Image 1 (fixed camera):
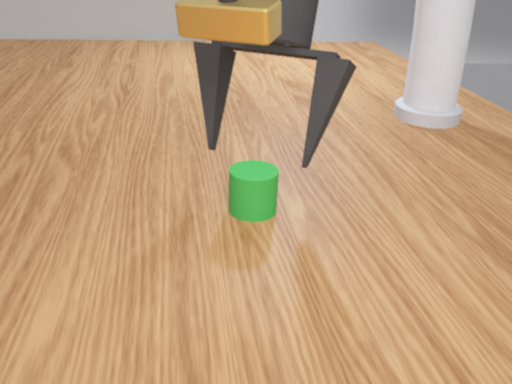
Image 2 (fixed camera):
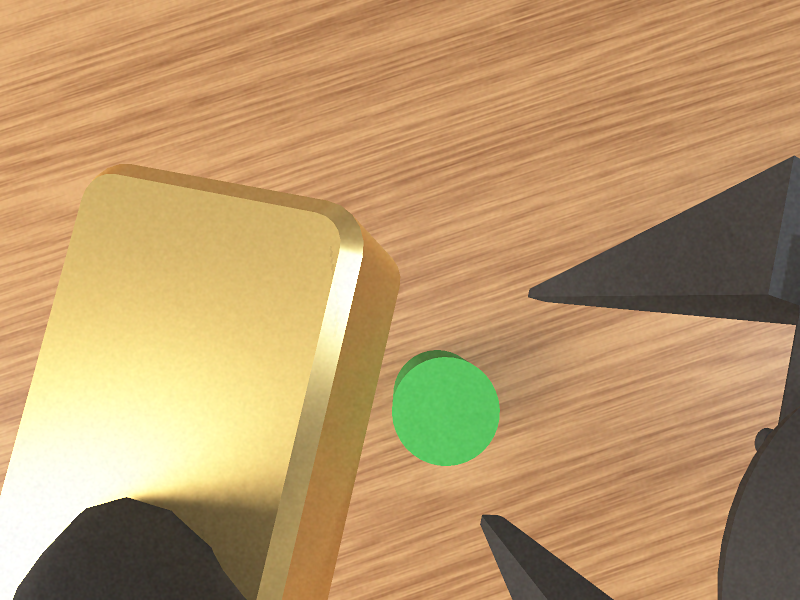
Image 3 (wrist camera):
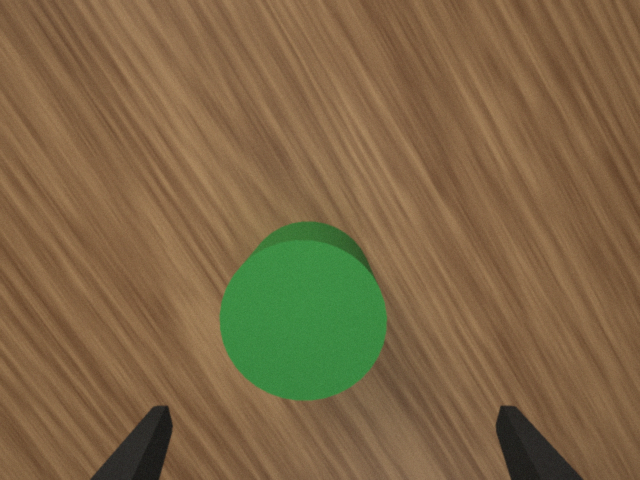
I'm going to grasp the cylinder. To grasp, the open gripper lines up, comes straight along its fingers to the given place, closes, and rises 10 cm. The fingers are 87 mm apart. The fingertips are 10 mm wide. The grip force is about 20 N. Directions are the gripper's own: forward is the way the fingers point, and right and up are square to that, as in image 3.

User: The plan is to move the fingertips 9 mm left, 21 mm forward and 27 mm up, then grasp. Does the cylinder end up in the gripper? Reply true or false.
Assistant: true
